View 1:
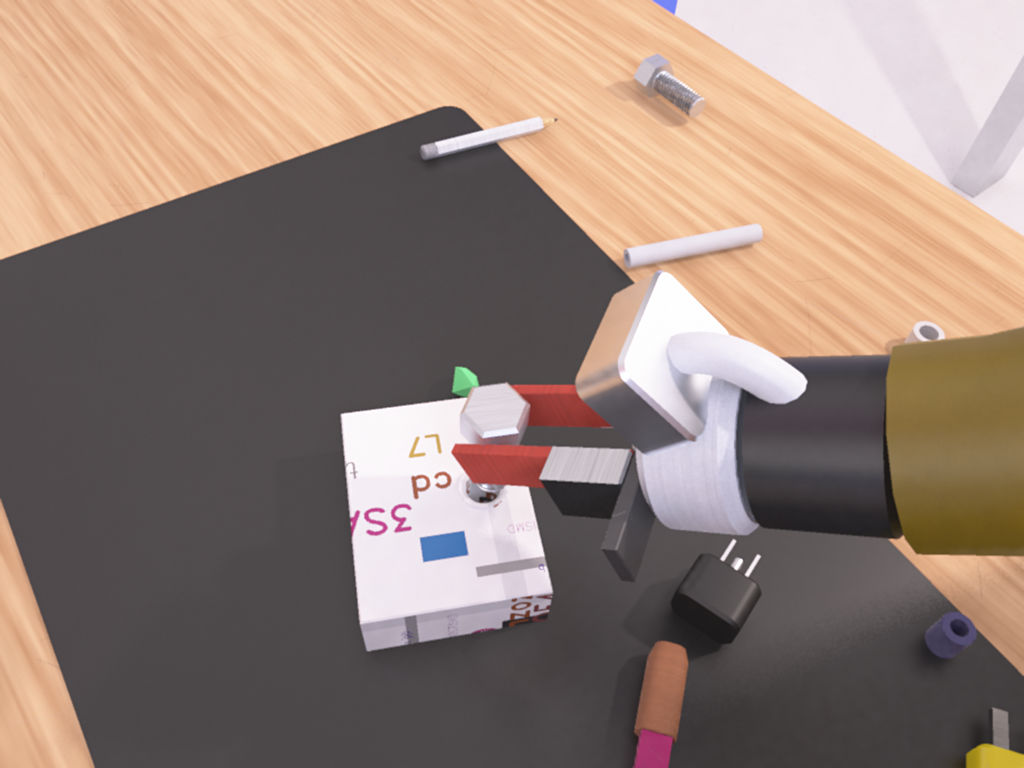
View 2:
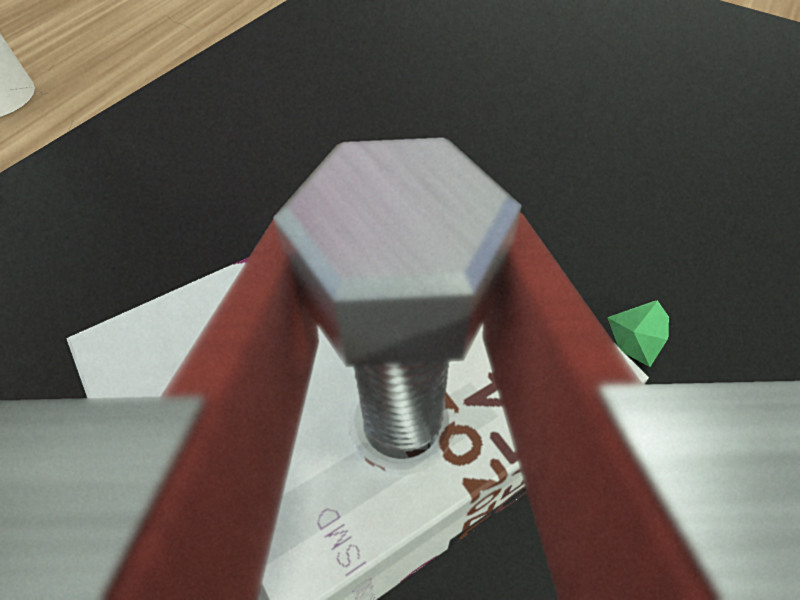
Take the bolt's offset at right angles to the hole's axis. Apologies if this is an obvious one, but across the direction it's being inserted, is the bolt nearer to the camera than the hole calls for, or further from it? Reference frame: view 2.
nearer
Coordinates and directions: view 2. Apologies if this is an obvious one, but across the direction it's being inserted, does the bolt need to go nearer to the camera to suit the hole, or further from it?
further
